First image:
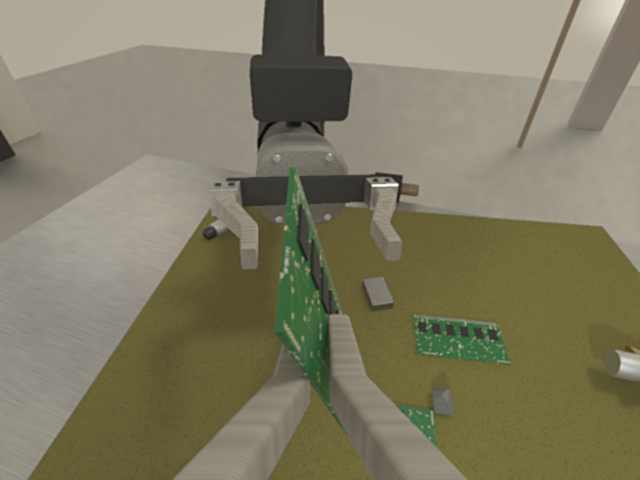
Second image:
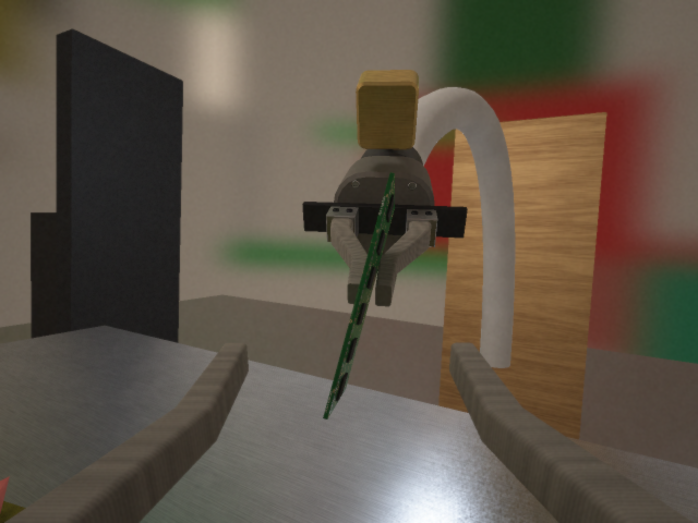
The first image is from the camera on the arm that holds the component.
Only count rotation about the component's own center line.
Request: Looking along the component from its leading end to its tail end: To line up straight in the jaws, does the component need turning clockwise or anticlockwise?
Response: anticlockwise
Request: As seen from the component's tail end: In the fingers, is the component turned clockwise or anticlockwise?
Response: anticlockwise
